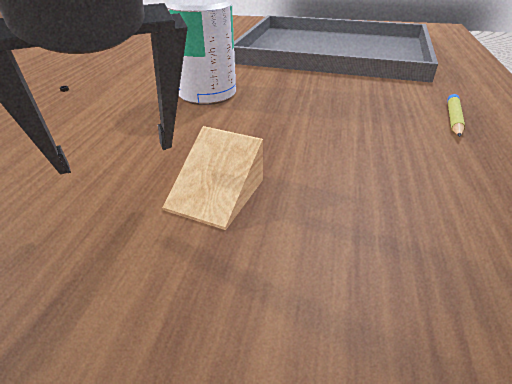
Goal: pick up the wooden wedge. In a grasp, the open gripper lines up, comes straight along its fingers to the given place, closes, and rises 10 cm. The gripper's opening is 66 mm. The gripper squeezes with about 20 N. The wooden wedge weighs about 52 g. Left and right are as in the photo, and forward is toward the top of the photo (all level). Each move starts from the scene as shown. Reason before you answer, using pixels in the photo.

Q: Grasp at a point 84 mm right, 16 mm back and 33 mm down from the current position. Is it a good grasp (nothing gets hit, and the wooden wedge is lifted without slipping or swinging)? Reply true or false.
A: Open fingertips: [189, 216] and [268, 191]
Their height above the table: 8 mm
Way in: clear.
The fingers overlap it by 9 mm from their tips.
They meet a corner or a slope.
That's too steep for friction to hold.
Answer: false

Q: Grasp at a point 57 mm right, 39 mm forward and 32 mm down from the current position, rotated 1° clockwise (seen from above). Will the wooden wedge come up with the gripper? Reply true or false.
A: Open fingertips: [167, 172] and [238, 155]
Their height above the table: 9 mm
Way in: clear.
The fingers overlap it by 35 mm from their tips.
They meet a corner or a slope.
That's too steep for friction to hold.
Answer: false
